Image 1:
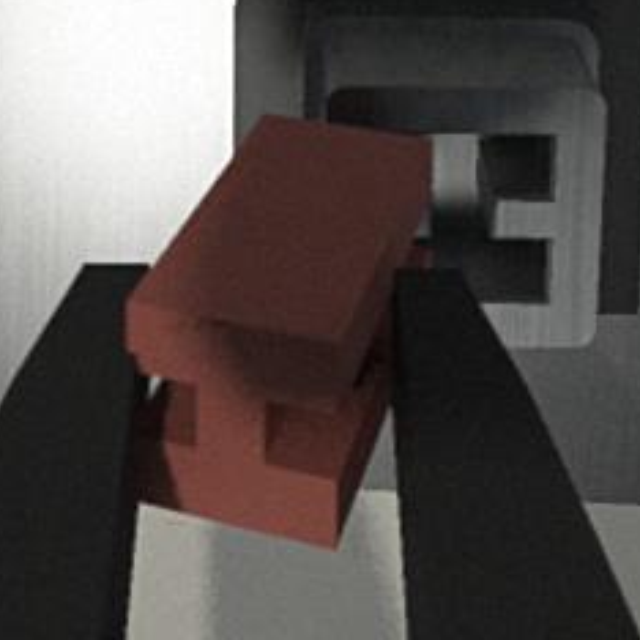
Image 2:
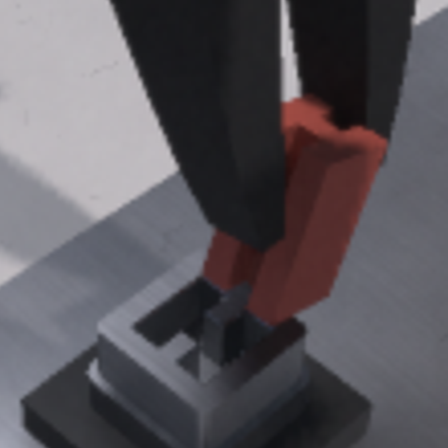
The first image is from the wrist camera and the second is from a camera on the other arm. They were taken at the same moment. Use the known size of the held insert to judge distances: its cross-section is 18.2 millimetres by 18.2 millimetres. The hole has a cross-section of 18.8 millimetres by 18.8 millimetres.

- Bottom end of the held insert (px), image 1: [345, 208]
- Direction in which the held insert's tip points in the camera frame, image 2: [-0.23, 0.66, 0.72]
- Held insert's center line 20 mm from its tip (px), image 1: [289, 313]
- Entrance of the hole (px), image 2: [202, 327]

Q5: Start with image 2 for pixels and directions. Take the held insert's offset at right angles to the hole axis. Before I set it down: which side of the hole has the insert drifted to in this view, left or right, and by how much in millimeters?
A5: Right, 11 millimeters
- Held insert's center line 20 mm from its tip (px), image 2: [294, 201]
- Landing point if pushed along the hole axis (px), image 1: [343, 181]
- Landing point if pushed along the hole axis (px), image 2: [263, 304]
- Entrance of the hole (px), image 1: [462, 218]

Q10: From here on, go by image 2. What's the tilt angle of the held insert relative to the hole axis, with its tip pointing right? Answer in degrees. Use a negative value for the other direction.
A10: -11

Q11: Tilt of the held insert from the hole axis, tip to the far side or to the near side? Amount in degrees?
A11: 13° to the near side

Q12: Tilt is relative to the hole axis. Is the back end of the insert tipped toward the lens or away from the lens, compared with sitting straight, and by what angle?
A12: Away from the lens, 13°

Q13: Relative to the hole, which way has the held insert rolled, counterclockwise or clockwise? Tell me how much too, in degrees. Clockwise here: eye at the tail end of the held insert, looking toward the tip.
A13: 0°
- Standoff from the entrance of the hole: 6 mm

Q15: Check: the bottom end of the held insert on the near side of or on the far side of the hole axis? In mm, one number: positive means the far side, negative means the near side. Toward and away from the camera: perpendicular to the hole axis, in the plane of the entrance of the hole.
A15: 7

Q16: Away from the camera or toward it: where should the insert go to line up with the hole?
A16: Toward it
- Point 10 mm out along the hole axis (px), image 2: [204, 294]
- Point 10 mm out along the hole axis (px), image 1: [473, 269]
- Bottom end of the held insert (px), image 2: [265, 285]
